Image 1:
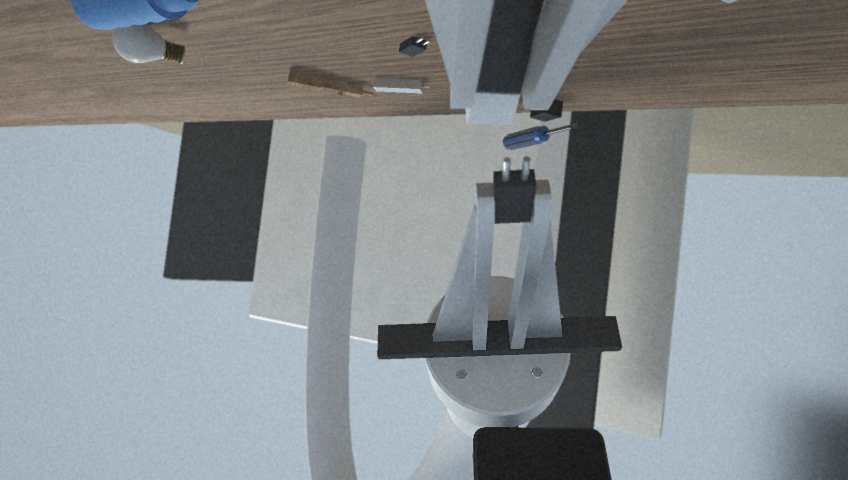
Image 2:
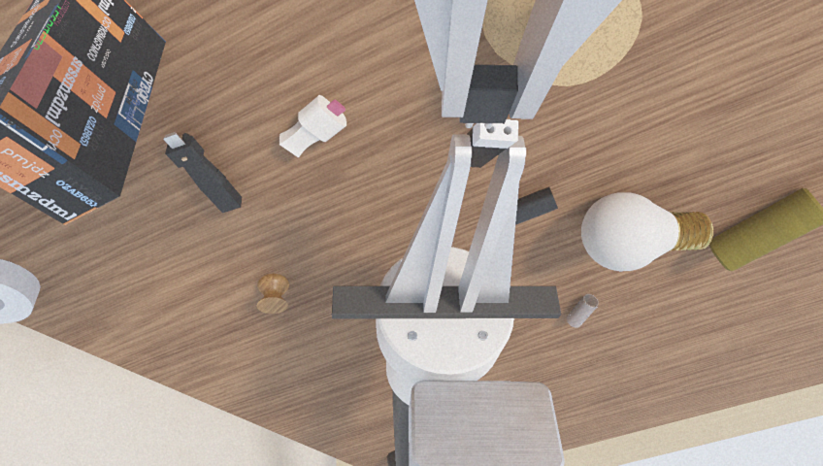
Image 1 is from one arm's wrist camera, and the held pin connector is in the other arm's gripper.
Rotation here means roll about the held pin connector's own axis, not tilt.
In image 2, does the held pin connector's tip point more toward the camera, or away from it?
Away
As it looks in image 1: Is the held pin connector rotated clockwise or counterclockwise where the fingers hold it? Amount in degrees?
0°
